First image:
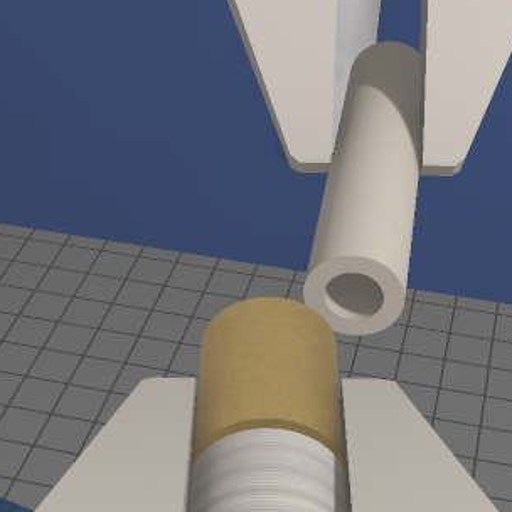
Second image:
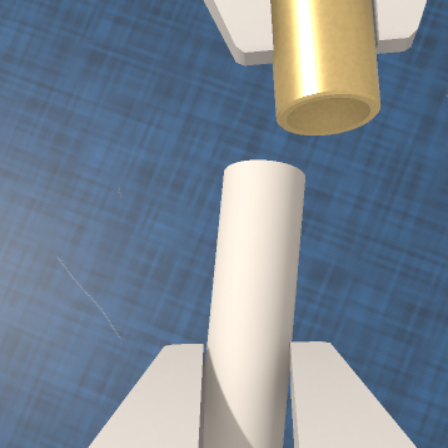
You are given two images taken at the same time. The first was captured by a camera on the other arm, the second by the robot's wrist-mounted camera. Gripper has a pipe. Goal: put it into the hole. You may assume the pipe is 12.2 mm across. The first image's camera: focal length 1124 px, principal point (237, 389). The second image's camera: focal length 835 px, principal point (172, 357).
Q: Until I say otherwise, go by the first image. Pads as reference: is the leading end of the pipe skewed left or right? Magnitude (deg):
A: left, 6.2 deg
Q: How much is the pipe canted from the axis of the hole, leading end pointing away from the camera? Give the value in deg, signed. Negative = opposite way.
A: 0.3
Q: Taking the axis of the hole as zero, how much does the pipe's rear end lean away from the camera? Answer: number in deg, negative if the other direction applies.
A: -0.3
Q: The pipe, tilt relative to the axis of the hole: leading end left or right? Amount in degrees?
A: left, 8.6 deg
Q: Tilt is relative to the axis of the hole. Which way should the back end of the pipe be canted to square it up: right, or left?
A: It should be canted left.
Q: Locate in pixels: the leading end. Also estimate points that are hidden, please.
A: (353, 296)
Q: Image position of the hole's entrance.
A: (268, 347)
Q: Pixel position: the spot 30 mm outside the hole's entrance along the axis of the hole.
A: (269, 203)
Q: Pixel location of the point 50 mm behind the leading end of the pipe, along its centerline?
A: (386, 92)
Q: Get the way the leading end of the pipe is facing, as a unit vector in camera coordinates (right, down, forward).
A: [-0.17, 0.68, -0.71]
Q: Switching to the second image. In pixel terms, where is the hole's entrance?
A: (328, 116)
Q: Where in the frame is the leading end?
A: (264, 175)
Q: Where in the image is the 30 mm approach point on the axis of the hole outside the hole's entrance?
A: (343, 311)
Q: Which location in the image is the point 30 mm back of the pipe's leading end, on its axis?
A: (246, 373)
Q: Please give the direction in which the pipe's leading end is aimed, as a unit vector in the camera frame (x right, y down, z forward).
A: [0.10, -0.99, 0.14]
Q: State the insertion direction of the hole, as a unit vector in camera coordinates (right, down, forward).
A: [-0.05, -0.99, 0.14]
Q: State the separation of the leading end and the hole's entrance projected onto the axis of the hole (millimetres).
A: 8.8 mm
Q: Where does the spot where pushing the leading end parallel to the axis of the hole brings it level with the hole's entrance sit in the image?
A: (260, 119)
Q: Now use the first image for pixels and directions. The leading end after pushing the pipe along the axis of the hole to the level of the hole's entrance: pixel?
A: (357, 343)
